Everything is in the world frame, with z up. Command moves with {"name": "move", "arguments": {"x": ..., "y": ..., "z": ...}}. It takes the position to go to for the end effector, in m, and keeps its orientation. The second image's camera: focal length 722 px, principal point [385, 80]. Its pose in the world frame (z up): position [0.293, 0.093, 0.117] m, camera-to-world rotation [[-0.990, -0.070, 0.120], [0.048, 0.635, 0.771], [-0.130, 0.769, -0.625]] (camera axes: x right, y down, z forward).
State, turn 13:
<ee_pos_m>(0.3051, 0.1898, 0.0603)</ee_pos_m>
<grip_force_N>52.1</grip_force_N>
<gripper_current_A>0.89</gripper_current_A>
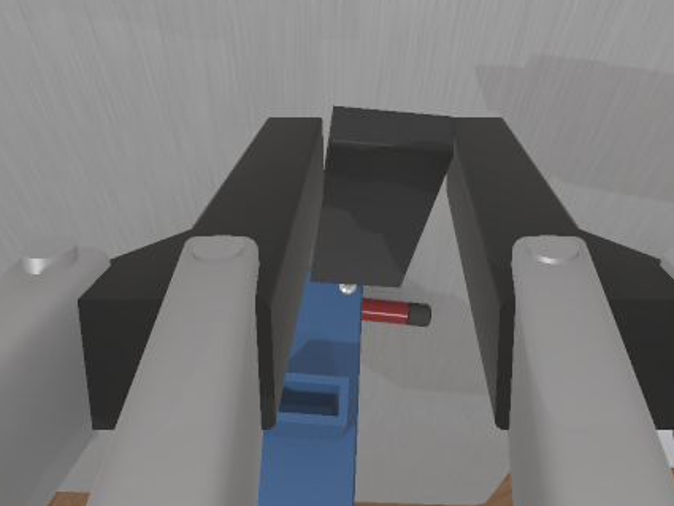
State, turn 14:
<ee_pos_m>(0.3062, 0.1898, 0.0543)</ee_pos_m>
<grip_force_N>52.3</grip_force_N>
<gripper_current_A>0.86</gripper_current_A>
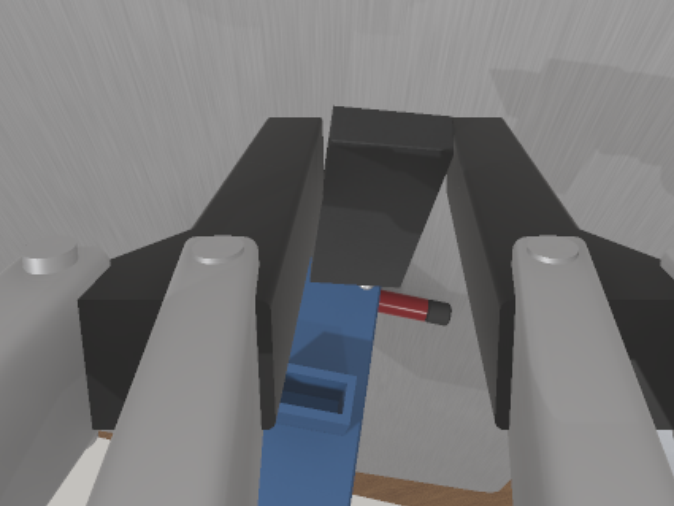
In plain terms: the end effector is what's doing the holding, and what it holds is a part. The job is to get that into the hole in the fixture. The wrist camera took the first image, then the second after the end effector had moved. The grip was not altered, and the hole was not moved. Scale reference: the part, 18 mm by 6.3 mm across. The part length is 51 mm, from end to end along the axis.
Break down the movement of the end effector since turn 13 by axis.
(0.0011, 0.0000, -0.0060)

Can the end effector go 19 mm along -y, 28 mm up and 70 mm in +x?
{"name": "move", "arguments": {"x": 0.3762, "y": 0.1708, "z": 0.0823}}

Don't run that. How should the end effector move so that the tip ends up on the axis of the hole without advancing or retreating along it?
{"name": "move", "arguments": {"x": 0.3069, "y": 0.1896, "z": 0.0561}}
